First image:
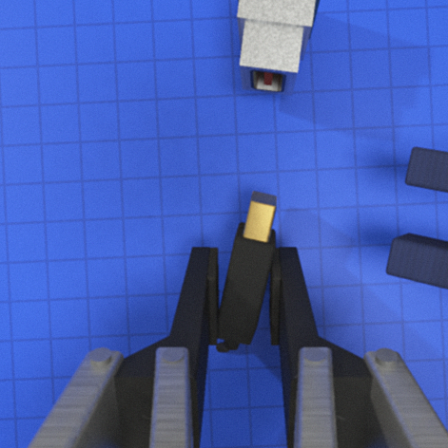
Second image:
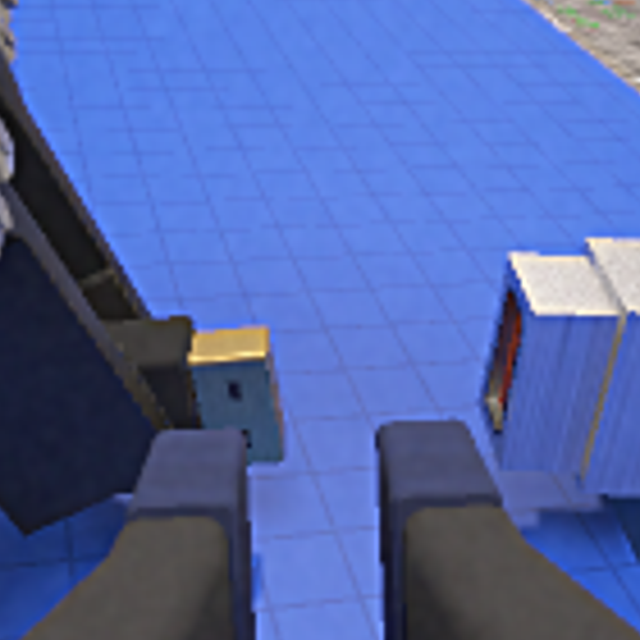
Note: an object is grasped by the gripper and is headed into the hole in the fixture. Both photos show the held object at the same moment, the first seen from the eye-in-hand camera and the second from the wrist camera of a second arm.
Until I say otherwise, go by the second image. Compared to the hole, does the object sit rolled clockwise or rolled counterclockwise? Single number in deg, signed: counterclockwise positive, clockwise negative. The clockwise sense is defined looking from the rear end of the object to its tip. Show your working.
Across its tip, its midline runs from [266, 338] to [285, 447]
Matched to the hole, that would run from [266, 337] to [285, 447]
So it's rolled about 1° clockwise
Answer: -1

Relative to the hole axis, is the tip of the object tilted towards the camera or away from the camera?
towards
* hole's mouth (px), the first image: [267, 81]
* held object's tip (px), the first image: [264, 198]
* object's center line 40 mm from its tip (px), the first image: [235, 328]
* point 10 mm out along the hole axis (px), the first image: [263, 117]
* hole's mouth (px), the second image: [504, 361]
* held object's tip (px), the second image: [276, 394]
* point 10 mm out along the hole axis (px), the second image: [433, 359]
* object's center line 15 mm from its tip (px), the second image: [167, 404]
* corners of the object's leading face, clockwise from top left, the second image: [267, 322], [286, 430], [284, 465], [265, 354]
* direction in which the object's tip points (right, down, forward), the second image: [0.99, -0.11, -0.09]
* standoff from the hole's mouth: 31.5 mm
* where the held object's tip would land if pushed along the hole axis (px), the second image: [503, 402]
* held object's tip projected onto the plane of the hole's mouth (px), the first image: [278, 87]

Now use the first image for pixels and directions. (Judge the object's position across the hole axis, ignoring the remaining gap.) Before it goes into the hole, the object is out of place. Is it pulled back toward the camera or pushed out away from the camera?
Pushed out
